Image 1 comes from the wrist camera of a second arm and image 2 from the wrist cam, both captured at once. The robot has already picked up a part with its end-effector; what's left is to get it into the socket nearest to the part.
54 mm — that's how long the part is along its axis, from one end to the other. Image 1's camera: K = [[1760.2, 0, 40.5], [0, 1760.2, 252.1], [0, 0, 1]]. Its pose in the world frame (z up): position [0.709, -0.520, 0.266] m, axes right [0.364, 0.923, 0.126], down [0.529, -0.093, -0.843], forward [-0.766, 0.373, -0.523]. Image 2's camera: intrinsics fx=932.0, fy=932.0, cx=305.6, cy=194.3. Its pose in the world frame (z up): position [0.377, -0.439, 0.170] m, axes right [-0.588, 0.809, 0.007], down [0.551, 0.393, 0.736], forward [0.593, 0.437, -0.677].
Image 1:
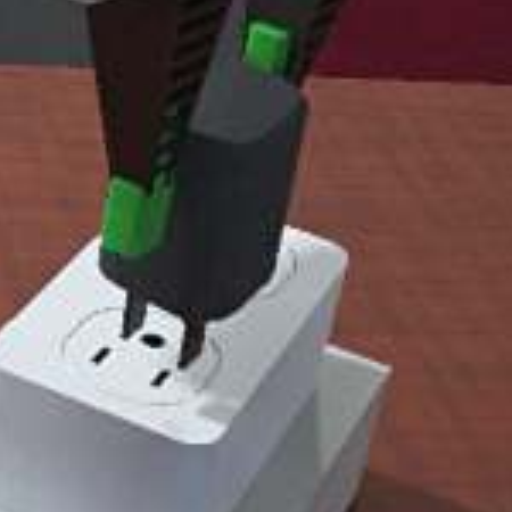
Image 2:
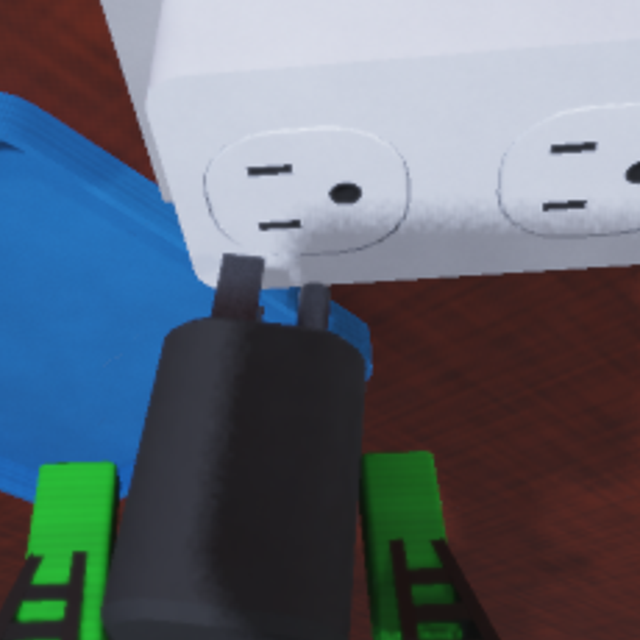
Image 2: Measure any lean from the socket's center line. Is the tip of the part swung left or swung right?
It's swung right.
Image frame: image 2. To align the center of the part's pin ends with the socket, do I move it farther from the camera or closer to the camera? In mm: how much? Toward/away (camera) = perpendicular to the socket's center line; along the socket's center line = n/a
closer, 8 mm
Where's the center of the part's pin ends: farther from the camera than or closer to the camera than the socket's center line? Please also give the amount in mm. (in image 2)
farther, 8 mm
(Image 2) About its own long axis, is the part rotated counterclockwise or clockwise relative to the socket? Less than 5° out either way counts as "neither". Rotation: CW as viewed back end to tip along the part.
clockwise
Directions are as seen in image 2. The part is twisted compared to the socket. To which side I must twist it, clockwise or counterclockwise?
Counterclockwise
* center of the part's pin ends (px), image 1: (174, 334)
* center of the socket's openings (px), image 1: (141, 354)
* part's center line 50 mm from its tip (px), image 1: (212, 111)
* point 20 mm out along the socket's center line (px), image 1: (157, 268)
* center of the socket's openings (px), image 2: (307, 196)
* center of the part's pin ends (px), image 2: (277, 285)
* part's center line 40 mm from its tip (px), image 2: (239, 543)
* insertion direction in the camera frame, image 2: [-0.01, -0.74, 0.68]
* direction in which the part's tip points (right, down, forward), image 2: [0.10, -0.74, 0.66]
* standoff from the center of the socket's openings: 11 mm
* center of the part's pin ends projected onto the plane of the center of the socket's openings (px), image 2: (278, 230)
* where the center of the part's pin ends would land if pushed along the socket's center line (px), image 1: (165, 381)
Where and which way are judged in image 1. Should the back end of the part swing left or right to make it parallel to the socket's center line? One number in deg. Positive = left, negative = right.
-1
